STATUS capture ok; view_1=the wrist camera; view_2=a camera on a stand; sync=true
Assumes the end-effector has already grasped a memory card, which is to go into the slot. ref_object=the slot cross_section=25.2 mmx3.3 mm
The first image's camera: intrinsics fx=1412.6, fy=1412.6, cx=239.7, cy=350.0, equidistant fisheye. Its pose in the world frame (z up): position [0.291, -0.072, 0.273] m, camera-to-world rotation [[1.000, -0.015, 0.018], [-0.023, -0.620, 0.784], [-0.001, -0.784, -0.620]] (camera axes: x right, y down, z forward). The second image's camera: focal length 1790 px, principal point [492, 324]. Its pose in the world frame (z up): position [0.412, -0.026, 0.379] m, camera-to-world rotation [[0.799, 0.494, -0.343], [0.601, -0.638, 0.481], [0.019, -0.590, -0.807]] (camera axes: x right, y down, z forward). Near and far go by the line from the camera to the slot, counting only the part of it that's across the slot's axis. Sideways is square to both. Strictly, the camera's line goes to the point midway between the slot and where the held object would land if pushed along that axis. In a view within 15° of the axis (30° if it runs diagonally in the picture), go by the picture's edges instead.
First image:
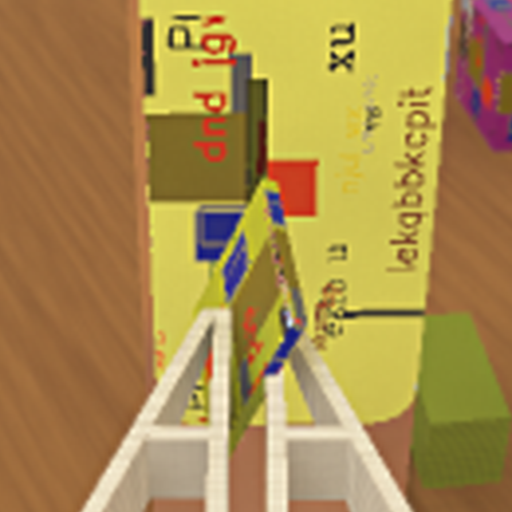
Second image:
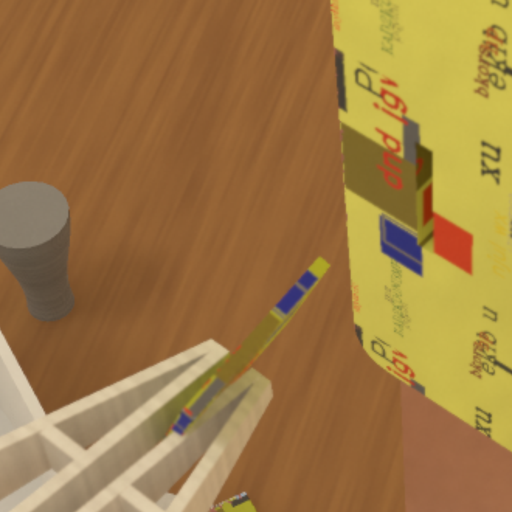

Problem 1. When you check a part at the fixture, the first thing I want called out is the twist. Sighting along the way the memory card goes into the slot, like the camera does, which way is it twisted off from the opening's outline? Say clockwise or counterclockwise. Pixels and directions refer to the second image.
clockwise
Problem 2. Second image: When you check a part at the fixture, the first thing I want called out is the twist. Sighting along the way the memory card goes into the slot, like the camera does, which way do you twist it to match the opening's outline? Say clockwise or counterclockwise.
counterclockwise
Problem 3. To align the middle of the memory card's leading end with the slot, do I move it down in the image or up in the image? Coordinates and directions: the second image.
down
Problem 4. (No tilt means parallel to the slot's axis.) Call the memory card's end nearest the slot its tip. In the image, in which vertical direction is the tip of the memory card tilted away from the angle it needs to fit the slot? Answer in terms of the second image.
Up
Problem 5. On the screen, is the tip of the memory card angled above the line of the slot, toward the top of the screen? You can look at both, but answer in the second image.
Yes
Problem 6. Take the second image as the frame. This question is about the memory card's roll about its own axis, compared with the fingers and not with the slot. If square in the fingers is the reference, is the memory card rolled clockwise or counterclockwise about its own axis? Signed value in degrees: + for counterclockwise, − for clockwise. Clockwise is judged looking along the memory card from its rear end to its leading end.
-24
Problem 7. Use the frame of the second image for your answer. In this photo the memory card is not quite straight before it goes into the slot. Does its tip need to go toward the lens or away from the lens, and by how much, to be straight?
Toward the lens, 2°
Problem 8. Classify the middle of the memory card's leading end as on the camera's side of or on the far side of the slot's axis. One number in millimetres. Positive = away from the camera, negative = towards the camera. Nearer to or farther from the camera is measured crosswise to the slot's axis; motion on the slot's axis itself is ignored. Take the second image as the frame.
2.9
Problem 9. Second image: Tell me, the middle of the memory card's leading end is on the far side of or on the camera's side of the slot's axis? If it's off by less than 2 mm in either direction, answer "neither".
far side
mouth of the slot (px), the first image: [256, 151]
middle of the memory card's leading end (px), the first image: [233, 247]
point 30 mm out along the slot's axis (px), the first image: [263, 262]
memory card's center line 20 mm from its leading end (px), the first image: [248, 335]
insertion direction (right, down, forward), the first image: [-0.02, -0.62, 0.78]
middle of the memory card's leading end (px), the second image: [303, 290]
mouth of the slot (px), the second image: [424, 199]
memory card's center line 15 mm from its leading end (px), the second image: [243, 357]
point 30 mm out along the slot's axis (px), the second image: [300, 321]
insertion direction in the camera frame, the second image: [0.60, -0.64, 0.48]
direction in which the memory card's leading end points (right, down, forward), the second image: [0.54, -0.68, 0.50]
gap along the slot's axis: 24.7 mm
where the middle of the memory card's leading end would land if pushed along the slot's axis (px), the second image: [405, 192]
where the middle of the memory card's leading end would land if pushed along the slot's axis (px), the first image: [230, 158]
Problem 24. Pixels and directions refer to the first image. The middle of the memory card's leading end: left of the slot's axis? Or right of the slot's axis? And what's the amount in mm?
left, 4.1 mm
